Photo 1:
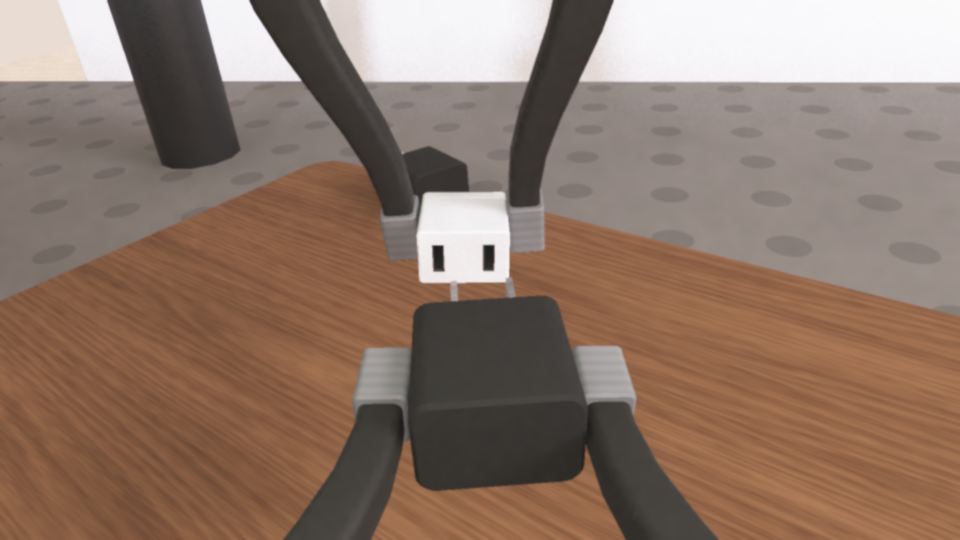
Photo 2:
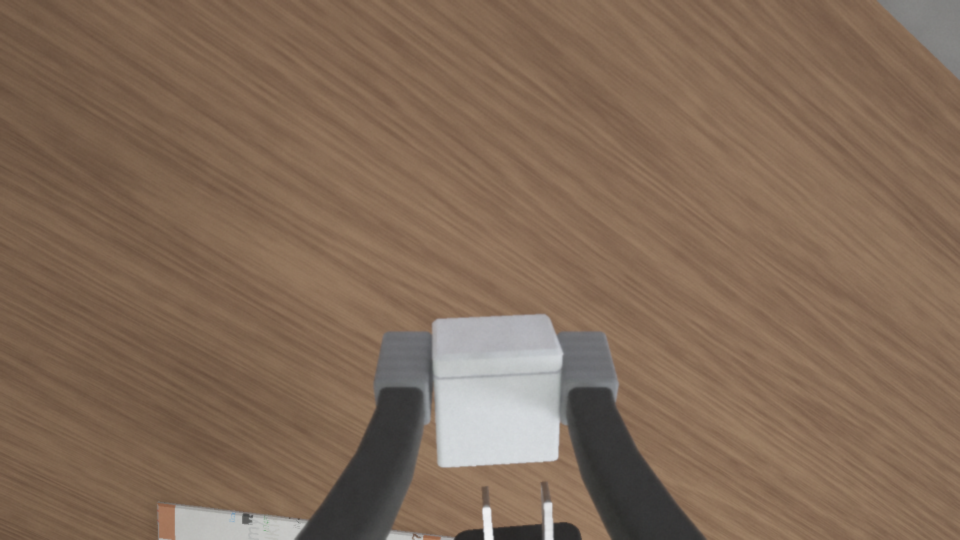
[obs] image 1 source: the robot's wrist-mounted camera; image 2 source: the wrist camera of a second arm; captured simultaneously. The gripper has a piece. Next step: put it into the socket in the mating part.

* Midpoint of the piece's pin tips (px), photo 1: [481, 289]
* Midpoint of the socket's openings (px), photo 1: [463, 258]
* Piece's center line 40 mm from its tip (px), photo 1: [495, 410]
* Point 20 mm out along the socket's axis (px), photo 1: [462, 303]
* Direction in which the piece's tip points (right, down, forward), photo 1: [-0.06, -0.52, 0.85]
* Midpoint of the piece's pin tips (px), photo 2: [515, 493]
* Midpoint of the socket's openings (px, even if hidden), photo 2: [494, 440]
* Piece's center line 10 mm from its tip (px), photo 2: [517, 529]
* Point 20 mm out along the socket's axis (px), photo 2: [495, 516]
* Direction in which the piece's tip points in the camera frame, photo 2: [-0.06, -0.92, -0.39]
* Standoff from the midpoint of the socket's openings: 14 mm
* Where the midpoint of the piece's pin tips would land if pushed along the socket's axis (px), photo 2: [516, 438]
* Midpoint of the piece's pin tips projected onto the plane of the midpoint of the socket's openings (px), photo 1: [480, 259]

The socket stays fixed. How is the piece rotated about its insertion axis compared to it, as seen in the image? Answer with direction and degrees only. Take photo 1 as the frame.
counterclockwise 1.9 degrees

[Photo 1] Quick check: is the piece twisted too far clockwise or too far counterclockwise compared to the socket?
counterclockwise

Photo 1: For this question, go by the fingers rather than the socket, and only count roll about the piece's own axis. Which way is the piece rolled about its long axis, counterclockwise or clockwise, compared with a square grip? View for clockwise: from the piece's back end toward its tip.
Counterclockwise

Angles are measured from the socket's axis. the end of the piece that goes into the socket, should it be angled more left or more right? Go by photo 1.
right

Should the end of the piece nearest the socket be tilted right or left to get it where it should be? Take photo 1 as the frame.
right
